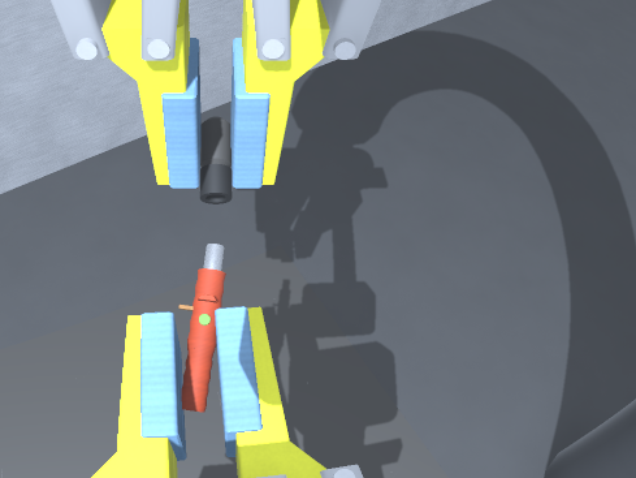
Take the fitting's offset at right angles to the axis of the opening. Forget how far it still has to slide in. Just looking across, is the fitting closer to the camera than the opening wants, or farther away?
farther away
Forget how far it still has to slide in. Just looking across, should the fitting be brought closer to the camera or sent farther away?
closer
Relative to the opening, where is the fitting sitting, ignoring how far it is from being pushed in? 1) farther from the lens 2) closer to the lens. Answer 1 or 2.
1
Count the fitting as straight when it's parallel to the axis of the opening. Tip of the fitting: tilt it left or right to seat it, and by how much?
Left by 8°
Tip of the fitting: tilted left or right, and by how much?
Right by 8°
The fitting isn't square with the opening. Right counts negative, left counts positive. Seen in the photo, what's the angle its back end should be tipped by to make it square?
-8°
